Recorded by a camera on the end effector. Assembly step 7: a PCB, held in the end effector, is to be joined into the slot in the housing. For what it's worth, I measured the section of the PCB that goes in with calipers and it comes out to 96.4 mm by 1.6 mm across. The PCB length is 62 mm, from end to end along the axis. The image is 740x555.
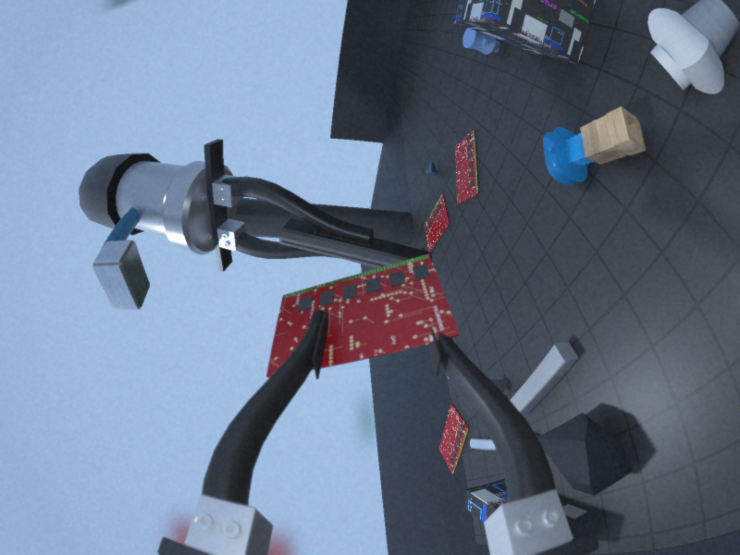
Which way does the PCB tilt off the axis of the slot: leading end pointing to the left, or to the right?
left

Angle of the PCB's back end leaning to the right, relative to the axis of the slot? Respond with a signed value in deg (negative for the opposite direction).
13

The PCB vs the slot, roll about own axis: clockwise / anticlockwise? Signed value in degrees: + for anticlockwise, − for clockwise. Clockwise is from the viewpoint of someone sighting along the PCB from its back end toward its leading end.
27

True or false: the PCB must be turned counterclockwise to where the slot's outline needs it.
False

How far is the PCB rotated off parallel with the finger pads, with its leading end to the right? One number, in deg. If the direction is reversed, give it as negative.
-4

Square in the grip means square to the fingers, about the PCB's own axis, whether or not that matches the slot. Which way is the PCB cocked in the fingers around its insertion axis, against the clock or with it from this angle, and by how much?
Against the clock, 15°

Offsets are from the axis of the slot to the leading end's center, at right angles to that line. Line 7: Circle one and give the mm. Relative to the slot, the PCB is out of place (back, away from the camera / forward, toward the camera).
Back, away from the camera, 3.0 mm

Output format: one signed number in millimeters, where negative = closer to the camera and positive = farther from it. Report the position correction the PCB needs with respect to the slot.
-3.0
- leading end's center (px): (352,276)
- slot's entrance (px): (351,258)
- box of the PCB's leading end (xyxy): [286, 254, 425, 295]
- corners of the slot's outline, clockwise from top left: (284,240), (421,274), (421,276), (284,243)
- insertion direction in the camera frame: [0.16, -0.62, 0.77]
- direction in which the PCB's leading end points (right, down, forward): [-0.07, -0.62, 0.78]
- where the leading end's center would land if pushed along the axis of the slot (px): (356,263)
